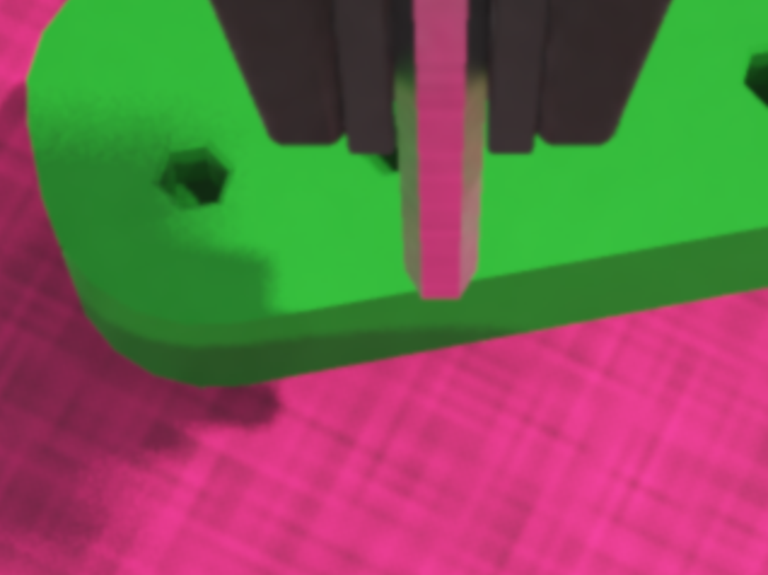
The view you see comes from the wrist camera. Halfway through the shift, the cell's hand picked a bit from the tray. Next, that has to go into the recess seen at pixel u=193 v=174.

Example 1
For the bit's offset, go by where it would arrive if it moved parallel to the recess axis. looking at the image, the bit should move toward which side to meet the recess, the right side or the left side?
the left side
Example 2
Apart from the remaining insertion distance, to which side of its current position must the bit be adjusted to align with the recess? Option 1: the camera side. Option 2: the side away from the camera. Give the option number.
2
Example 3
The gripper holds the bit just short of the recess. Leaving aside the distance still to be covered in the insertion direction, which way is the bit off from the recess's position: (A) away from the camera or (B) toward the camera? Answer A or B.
B
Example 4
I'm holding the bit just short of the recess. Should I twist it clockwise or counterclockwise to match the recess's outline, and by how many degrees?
Counterclockwise, 12.8 degrees.
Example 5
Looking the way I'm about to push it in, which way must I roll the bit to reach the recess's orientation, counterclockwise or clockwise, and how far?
Counterclockwise, 12.8°.
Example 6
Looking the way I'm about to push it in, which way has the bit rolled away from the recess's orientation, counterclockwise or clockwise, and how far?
Clockwise, 12.8°.
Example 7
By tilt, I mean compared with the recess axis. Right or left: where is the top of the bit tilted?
left
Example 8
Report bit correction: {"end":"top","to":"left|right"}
{"end":"top","to":"right"}
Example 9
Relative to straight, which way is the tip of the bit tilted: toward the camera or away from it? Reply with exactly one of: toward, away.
toward
